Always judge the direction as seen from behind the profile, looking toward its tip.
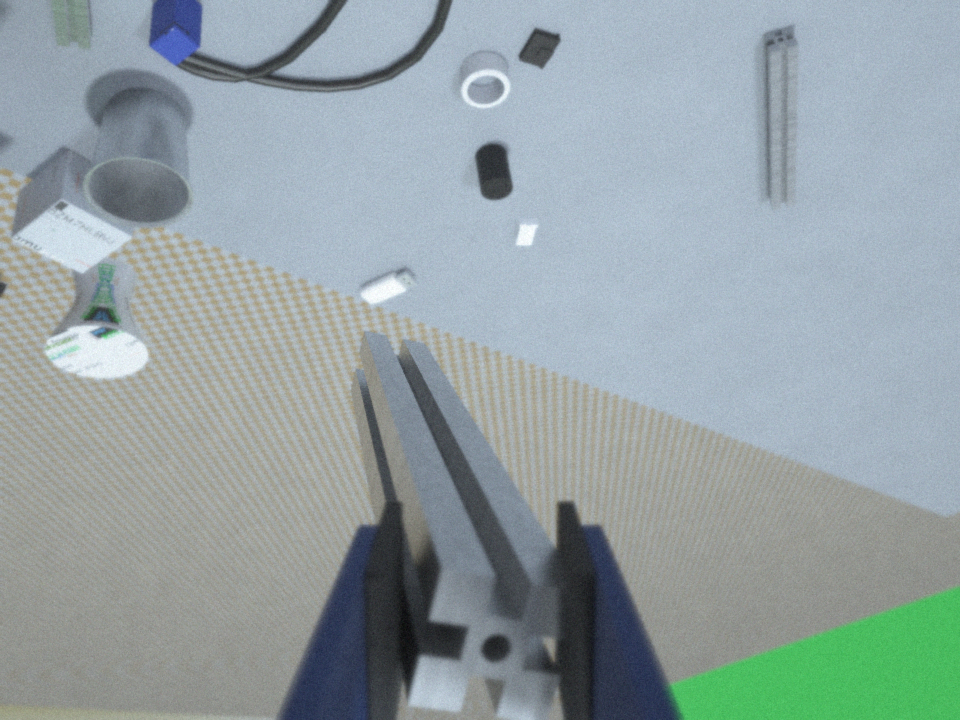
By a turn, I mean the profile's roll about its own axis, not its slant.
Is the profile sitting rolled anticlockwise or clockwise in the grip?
Clockwise
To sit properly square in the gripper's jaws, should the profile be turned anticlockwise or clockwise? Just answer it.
Anticlockwise
